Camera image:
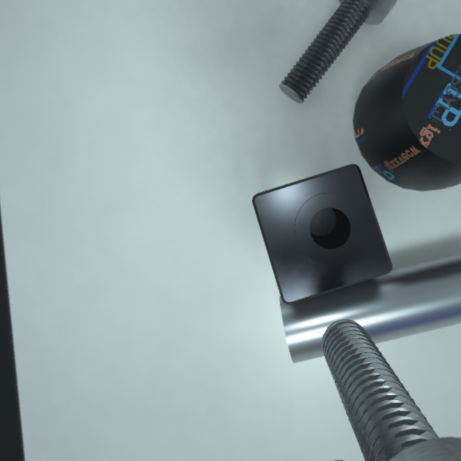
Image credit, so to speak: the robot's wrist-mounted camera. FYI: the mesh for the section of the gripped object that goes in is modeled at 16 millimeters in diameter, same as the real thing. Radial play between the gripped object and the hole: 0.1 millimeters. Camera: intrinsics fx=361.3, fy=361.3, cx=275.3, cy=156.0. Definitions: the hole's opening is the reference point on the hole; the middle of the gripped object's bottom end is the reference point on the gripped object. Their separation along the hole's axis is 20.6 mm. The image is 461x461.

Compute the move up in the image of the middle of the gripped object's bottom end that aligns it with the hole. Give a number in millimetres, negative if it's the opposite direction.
34.8

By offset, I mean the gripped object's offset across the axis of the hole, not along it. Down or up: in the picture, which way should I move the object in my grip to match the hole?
up

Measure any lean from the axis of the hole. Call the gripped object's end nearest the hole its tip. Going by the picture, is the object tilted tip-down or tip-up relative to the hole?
tip-up

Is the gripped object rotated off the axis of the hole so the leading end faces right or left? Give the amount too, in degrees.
left, 6°

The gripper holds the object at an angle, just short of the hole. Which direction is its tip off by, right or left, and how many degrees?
Left, 6 degrees

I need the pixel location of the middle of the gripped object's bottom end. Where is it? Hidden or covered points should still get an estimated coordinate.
x=344, y=342

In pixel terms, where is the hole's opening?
x=330, y=228

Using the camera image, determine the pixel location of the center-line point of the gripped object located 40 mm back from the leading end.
x=393, y=434

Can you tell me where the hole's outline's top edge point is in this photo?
x=329, y=207

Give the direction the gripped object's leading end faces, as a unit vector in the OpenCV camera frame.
[-0.08, 0.01, 1.00]

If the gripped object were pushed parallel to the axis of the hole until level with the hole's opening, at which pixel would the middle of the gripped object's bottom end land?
x=335, y=319
